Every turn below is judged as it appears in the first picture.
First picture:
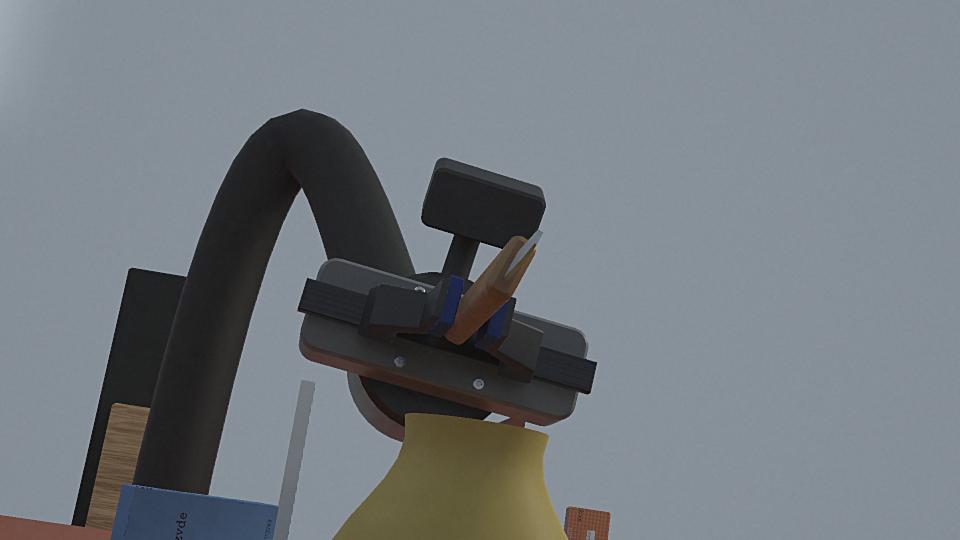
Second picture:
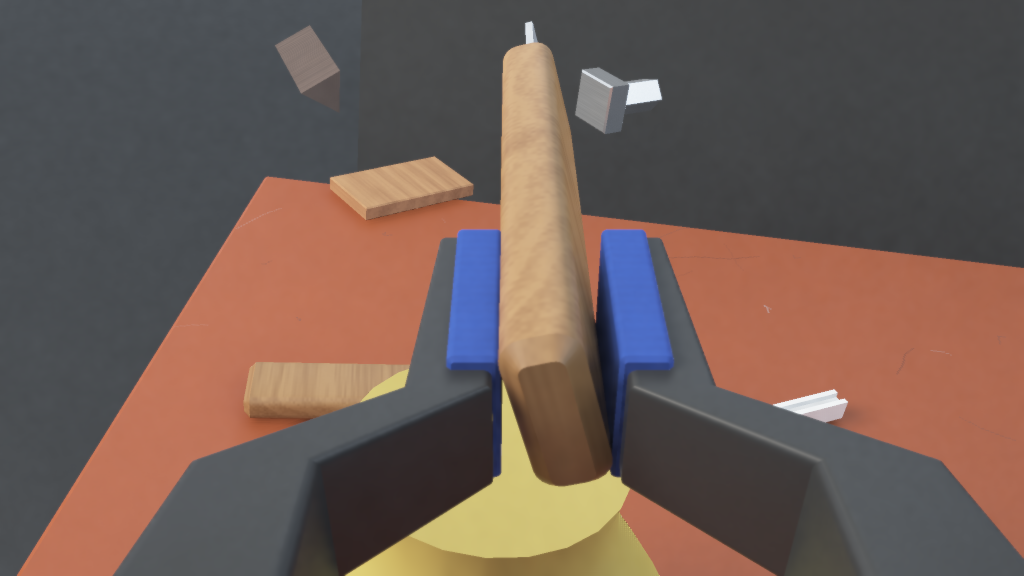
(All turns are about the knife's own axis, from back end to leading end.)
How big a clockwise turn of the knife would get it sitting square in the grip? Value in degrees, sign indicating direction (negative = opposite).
-14
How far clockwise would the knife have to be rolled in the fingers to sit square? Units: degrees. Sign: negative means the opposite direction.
-14
